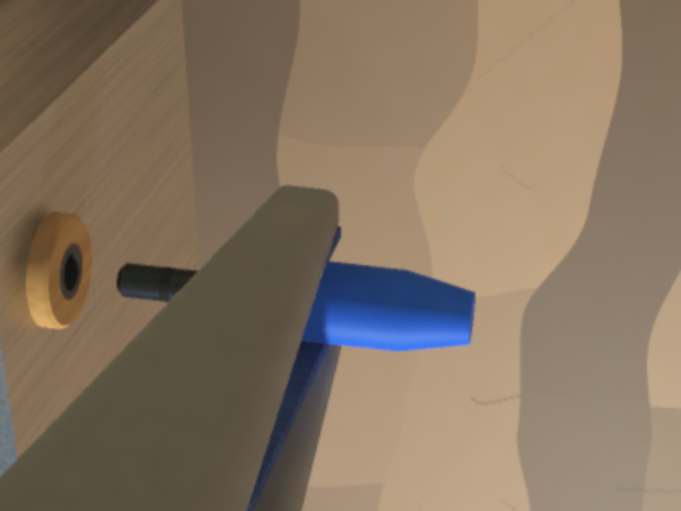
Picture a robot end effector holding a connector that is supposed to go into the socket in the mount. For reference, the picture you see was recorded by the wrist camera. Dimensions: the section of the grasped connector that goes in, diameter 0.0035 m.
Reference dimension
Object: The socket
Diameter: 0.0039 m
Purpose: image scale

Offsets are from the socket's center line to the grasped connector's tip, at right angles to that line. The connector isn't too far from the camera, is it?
No, it isn't.

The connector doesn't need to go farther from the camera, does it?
Yes, it does.

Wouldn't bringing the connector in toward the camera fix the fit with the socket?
No

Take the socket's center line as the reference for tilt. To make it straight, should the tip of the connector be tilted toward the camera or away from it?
The tip should be tilted 3° away from the camera.
